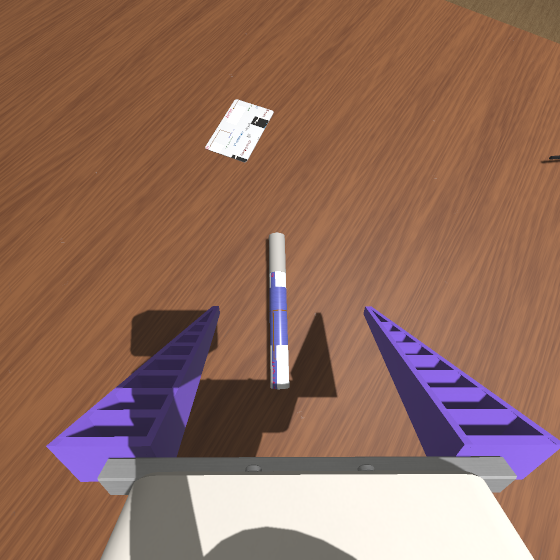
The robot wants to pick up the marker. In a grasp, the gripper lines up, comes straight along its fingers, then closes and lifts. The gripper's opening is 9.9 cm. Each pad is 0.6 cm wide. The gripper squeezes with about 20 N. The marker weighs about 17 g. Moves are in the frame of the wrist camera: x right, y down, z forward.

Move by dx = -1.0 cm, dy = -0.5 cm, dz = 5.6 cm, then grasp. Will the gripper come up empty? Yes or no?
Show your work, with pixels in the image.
Open fingertips: (224, 295) and (330, 296)
Their height above the table: 0.9 cm
Way in: clear.
The fingers overlap it by 1.2 cm from their tips.
Width at the pads: 1.5 cm
Once gripped, the pads press on it head-on.
Weight: about 17 g
Center of mass: (278, 304)
The pads can hold that.
Answer: No

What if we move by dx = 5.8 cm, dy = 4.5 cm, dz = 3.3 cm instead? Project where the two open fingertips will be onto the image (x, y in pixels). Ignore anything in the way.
(300, 358) and (419, 358)

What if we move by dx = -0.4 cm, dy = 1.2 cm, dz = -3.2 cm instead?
(196, 339) and (379, 340)

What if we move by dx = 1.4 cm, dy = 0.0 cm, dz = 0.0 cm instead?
(240, 309) and (385, 310)

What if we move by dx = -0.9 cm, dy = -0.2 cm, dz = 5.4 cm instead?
(224, 299) and (332, 300)
